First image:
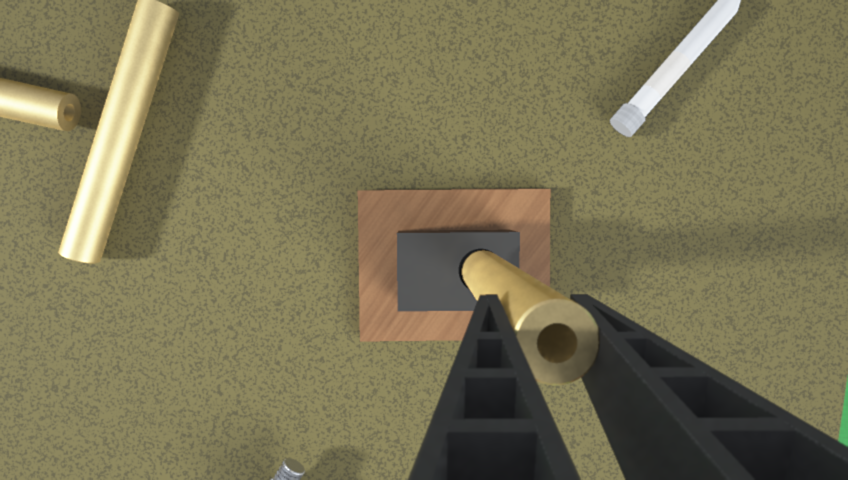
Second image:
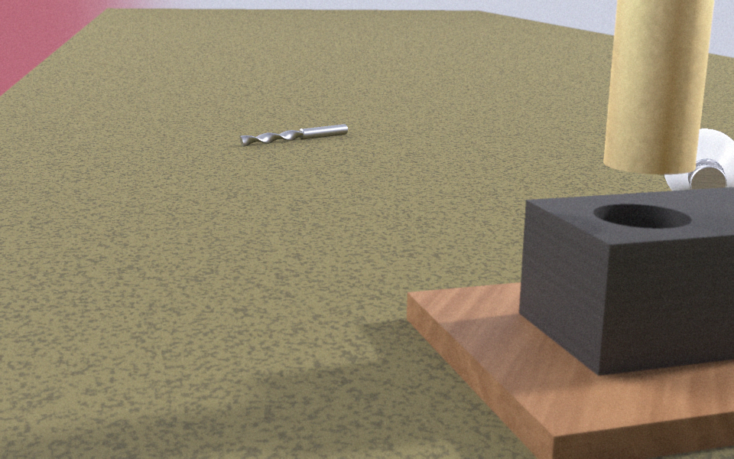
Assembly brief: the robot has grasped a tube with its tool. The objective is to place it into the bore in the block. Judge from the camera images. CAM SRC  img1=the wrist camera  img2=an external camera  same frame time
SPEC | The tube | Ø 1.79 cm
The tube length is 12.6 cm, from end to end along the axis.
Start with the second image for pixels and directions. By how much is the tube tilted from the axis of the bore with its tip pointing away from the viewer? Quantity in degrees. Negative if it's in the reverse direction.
0
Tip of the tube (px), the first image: (483, 271)
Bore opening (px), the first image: (480, 270)
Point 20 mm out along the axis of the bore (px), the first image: (486, 276)
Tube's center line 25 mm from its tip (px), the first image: (491, 279)
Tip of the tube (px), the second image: (648, 165)
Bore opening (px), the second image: (641, 215)
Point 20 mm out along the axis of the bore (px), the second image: (651, 119)
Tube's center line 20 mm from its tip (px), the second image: (658, 65)
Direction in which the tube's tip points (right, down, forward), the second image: [-0.02, 0.96, 0.28]
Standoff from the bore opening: 11 mm
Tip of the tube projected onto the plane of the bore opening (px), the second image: (643, 216)
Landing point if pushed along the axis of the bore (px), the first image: (480, 268)

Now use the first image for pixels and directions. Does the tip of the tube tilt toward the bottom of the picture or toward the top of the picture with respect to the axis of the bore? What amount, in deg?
0°

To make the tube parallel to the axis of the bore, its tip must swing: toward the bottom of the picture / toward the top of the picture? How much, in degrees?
0°
